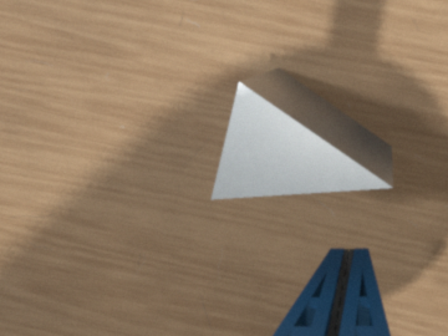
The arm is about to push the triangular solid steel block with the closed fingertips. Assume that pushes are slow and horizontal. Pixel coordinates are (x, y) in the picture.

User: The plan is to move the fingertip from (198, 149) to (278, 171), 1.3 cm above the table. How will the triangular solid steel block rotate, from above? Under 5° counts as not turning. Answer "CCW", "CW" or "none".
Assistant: CCW
